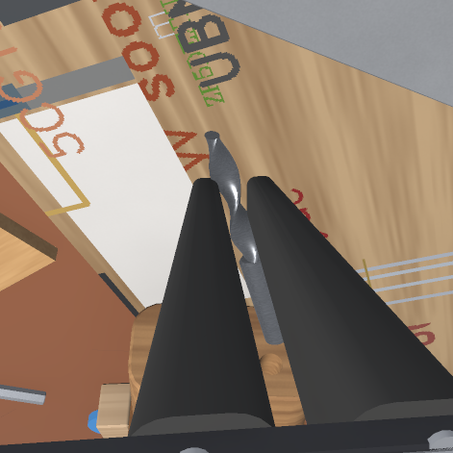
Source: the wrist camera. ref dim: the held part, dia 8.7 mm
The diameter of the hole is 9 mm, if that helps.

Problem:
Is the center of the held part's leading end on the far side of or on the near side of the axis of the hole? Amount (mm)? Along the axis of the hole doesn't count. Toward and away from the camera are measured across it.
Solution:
1 mm to the far side

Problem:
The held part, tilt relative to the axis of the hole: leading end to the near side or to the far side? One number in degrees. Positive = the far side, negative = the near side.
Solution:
-14

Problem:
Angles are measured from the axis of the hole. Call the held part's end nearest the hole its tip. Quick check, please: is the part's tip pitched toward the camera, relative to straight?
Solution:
Yes

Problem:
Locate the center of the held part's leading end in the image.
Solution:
(277, 338)

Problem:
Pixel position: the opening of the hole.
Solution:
(270, 364)

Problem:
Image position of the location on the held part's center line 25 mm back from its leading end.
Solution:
(259, 282)

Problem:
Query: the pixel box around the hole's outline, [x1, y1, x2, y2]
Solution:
[259, 353, 282, 374]

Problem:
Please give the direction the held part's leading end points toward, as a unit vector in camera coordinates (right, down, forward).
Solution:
[0.28, 0.82, 0.50]

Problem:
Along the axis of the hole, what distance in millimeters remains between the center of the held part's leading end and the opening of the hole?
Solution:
18 mm

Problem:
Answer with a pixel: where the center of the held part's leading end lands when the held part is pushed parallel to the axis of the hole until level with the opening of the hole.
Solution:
(270, 361)

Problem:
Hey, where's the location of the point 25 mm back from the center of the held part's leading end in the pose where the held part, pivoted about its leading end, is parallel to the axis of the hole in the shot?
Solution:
(289, 299)
